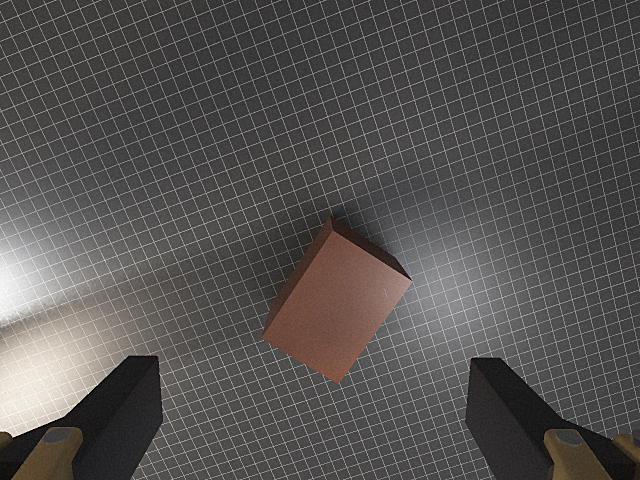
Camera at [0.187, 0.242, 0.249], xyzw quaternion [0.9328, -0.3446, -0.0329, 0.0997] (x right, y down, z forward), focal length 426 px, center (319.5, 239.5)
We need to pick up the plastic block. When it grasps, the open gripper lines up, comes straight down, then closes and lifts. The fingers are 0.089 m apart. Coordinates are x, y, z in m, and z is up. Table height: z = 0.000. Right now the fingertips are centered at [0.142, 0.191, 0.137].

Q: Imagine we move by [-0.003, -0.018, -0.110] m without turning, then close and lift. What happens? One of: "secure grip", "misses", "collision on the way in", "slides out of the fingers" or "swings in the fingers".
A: secure grip

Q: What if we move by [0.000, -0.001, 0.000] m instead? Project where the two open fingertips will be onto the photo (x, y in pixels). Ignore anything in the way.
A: [162, 391] and [469, 392]

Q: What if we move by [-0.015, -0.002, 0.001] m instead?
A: [129, 425] and [432, 426]

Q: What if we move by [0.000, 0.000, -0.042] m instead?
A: [199, 329] and [430, 330]

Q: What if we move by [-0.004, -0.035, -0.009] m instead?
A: [238, 456] and [511, 457]

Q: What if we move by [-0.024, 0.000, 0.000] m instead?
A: [102, 438] and [402, 439]

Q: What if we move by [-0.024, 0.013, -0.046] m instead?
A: [137, 339] and [361, 340]

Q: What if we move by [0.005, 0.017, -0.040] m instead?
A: [176, 291] and [415, 293]

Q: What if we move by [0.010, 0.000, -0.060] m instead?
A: [228, 297] and [438, 298]
